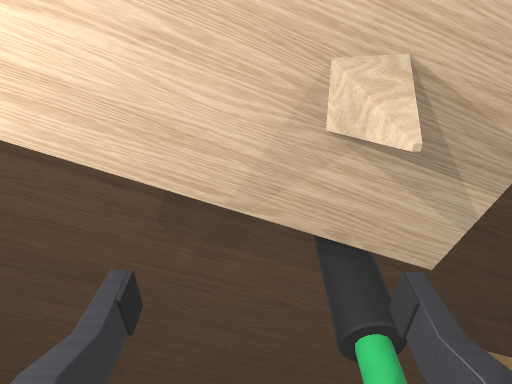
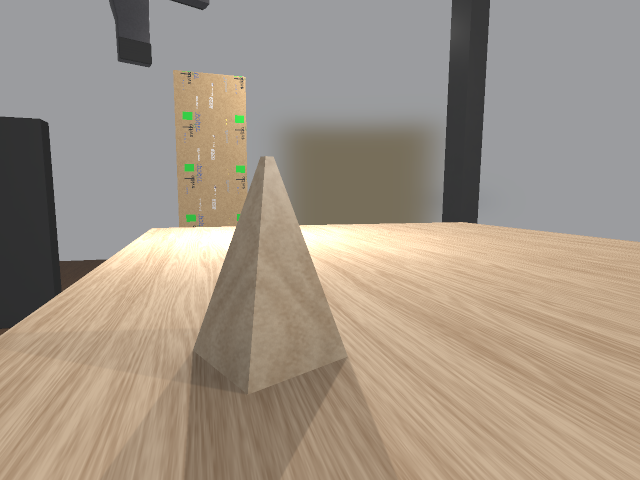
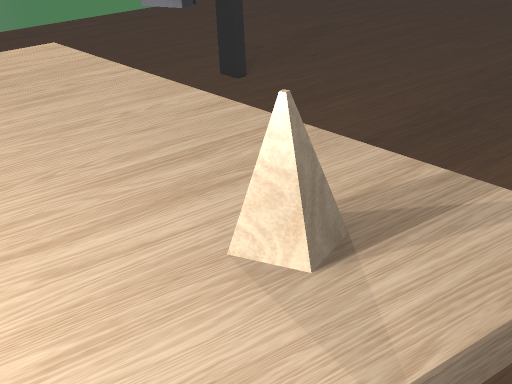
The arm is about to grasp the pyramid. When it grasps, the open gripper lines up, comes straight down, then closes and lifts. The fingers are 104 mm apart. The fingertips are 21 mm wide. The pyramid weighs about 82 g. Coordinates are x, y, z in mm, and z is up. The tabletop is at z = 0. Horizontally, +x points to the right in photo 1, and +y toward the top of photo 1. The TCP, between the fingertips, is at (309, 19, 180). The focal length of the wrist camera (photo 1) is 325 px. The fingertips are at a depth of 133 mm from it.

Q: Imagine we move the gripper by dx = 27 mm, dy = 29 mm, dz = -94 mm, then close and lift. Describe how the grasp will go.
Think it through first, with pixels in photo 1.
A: Open fingertips: (223, 133) and (395, 134)
Their height above the table: 85 mm
Way in: a finger hits the pyramid at (413, 143).
Answer: A finger hits the pyramid on the way in.
